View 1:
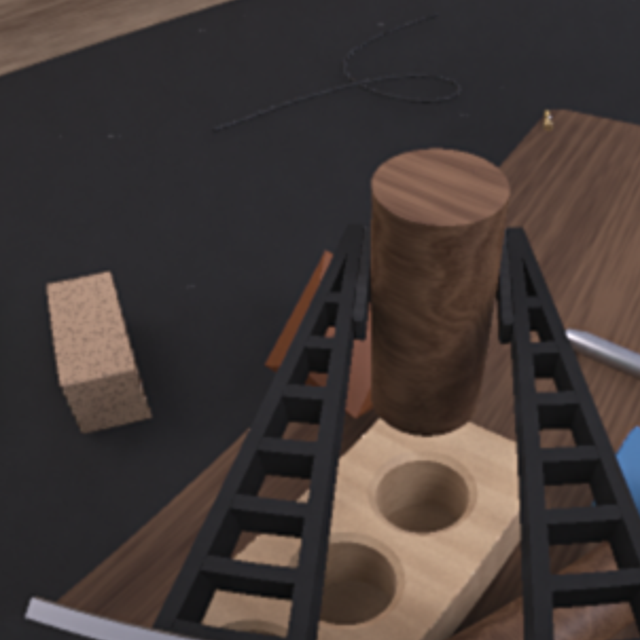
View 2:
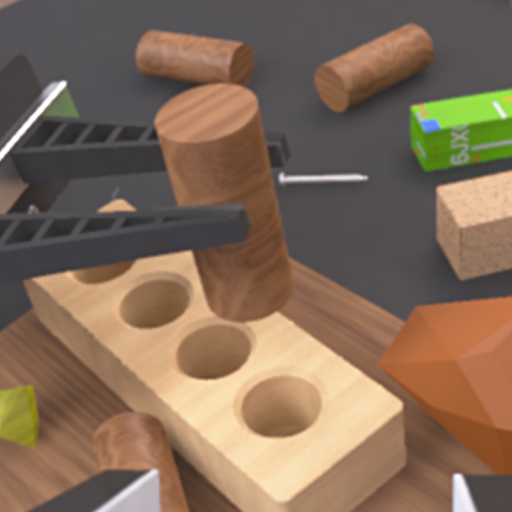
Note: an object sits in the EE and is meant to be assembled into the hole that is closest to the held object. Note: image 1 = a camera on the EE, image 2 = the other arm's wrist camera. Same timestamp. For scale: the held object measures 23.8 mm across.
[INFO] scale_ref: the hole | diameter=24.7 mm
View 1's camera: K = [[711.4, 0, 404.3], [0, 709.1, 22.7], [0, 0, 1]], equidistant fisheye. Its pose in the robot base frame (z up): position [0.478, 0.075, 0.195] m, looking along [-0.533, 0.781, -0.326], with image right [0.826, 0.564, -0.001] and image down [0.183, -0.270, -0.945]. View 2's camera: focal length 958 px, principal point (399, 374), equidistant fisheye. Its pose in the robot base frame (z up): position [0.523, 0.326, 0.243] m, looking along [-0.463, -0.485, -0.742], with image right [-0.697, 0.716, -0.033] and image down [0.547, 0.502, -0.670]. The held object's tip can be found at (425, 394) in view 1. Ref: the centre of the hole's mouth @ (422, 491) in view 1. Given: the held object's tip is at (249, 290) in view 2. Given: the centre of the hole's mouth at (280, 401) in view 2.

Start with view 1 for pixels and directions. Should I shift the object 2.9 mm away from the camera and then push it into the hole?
Yes. It's already straight, so go ahead.
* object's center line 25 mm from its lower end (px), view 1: (431, 316)
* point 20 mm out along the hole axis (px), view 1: (423, 449)
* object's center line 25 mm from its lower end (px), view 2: (231, 218)
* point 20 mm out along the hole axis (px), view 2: (271, 356)
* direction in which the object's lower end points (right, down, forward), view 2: [0.07, 0.65, 0.76]
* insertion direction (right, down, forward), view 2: [0.03, 0.67, 0.74]
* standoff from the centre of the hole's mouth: 44.9 mm
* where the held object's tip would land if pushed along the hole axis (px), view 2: (271, 400)
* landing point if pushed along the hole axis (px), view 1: (422, 500)
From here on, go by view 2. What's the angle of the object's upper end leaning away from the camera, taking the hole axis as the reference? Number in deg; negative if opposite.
-1
